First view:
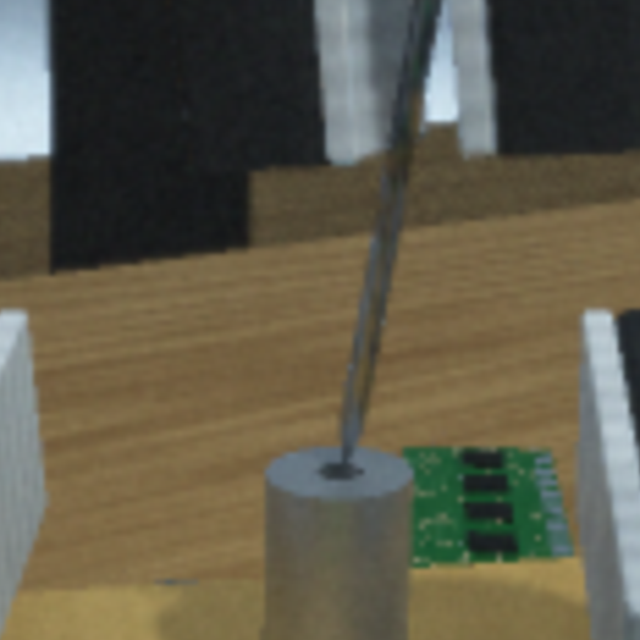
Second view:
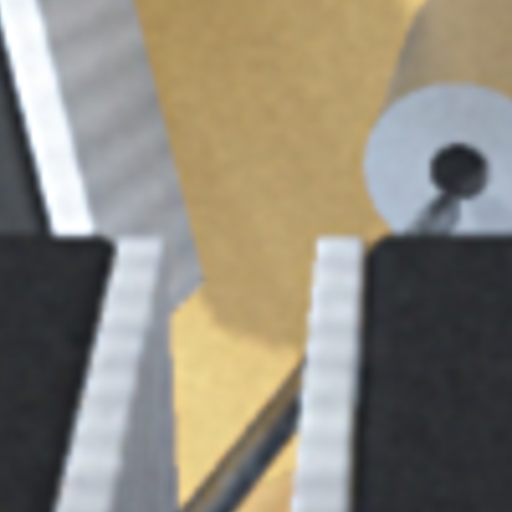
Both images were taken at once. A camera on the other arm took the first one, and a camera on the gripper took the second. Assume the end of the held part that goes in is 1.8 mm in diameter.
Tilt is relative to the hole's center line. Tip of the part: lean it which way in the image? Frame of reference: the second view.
Left
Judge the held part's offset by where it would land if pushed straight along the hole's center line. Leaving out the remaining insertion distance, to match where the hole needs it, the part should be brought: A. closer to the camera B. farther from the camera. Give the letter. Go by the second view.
A
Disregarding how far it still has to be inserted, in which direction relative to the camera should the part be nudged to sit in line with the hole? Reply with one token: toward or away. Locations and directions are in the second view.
toward
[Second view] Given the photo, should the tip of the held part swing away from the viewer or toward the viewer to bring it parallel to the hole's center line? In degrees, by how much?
1° toward
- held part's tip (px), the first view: [345, 463]
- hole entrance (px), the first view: [339, 471]
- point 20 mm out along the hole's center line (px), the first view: [346, 174]
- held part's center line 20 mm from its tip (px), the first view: [395, 181]
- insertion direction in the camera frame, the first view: [-0.03, 0.99, 0.14]
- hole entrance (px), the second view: [459, 171]
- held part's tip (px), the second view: [458, 192]
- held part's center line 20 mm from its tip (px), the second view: [326, 360]
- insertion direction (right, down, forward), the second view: [0.12, -0.34, 0.93]
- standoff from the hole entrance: 0.2 mm
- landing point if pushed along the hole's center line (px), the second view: [459, 191]
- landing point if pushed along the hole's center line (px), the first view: [345, 466]
